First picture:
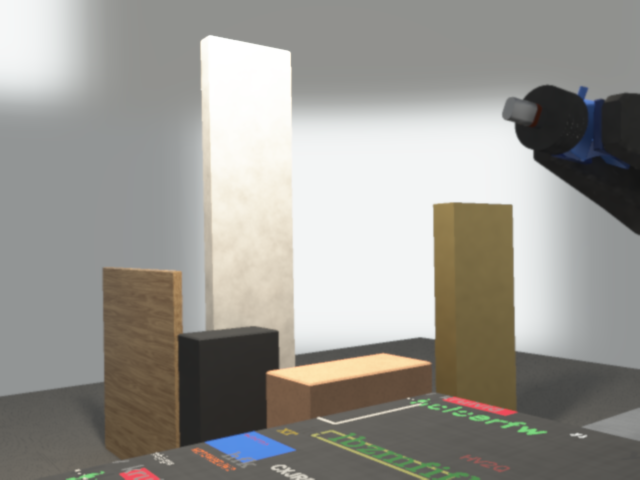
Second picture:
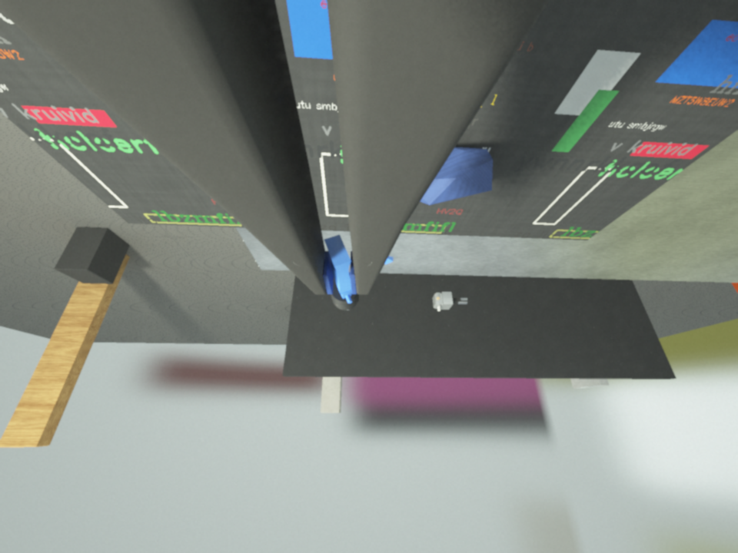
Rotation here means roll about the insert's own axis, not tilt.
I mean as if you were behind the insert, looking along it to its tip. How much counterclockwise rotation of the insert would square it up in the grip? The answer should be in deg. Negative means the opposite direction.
-21
